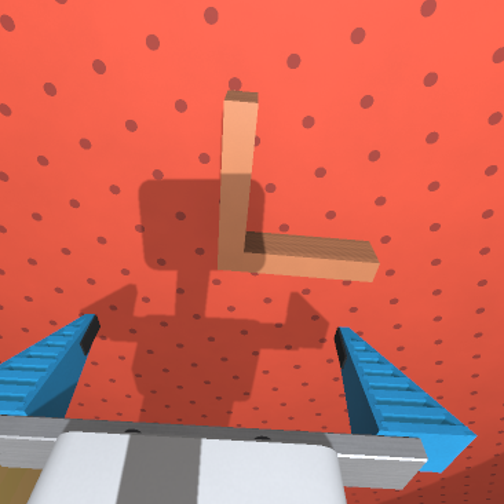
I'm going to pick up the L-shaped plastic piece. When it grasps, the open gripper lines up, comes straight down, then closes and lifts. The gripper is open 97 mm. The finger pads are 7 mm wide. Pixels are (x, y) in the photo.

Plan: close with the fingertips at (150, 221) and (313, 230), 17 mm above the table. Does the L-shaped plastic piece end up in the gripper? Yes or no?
Yes
